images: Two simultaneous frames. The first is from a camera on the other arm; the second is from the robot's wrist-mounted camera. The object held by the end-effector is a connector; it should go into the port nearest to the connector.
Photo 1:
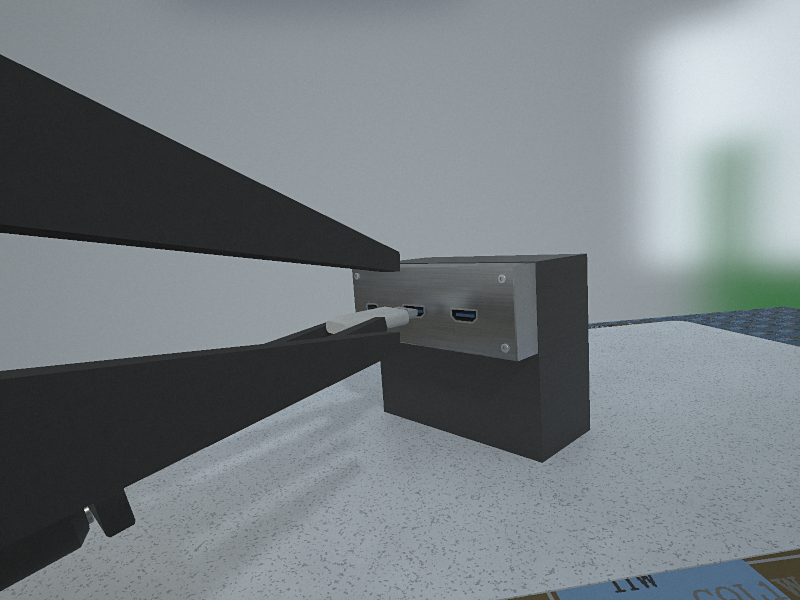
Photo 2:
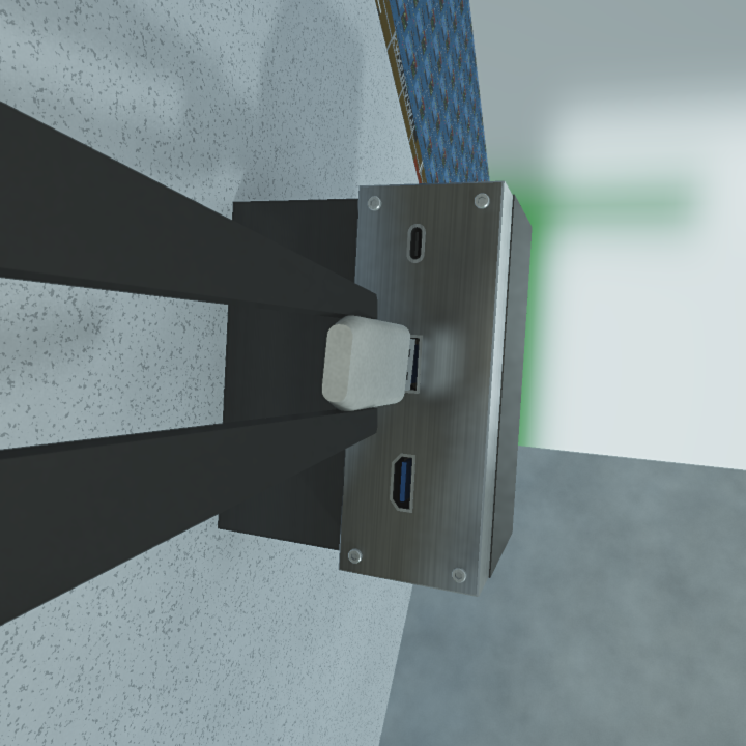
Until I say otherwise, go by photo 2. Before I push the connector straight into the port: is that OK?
No. Twist the connector 2° anticlockwise, as seen from its rear end. Then slide it straight in.
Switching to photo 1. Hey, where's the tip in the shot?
[408, 312]
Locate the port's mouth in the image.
[413, 311]
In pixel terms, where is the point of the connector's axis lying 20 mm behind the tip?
[379, 318]
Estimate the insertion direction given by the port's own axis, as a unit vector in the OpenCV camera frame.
[0.72, -0.14, 0.68]
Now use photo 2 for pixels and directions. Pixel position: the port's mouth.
[409, 363]
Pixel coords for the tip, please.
[405, 363]
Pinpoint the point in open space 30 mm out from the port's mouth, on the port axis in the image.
[372, 365]
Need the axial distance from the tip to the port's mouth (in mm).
4
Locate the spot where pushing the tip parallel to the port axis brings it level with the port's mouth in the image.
[409, 363]
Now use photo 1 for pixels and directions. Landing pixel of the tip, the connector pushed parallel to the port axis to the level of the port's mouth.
[413, 311]
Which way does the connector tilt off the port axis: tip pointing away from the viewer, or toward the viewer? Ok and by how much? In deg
1° toward
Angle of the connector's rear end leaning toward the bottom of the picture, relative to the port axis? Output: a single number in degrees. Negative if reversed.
0
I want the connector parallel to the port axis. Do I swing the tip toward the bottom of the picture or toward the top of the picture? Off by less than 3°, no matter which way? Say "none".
none
